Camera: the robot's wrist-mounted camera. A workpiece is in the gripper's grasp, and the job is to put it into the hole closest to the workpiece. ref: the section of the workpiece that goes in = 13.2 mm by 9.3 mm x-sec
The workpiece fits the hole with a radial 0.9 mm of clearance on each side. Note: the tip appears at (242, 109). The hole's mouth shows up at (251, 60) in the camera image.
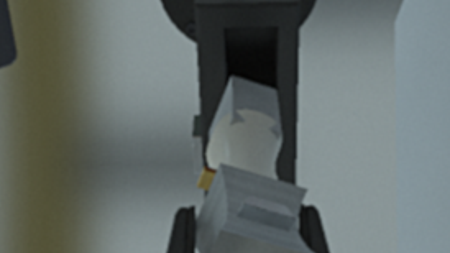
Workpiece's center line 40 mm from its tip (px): (247, 228)
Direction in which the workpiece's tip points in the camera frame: [-0.01, -0.55, 0.84]
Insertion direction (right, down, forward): [0.00, -0.57, 0.82]
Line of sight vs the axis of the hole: 27°
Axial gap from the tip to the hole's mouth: 0.0163 m
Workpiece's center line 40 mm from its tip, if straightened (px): (243, 235)
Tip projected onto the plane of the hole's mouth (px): (241, 71)

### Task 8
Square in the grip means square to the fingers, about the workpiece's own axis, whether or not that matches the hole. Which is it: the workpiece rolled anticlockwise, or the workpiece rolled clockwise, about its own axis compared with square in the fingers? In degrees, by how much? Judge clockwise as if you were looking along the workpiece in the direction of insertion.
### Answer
Clockwise, 21°

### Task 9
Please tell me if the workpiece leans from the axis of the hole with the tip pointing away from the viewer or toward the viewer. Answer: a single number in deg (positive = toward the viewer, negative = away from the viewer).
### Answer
-2

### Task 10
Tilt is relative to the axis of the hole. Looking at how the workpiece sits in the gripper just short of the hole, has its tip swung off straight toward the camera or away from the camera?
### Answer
Its tip has swung 2° away from the camera.

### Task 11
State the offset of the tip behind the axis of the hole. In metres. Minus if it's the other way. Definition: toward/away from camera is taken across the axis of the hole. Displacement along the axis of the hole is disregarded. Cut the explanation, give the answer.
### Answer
0.0024

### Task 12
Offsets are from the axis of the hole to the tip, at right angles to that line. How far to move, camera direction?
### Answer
2.4 mm toward the camera.

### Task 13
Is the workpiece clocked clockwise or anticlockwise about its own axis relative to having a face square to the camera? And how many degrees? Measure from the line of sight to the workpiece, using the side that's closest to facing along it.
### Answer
Clockwise, 23°

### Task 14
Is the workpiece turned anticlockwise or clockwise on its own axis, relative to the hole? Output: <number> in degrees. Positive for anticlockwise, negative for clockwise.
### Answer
-21
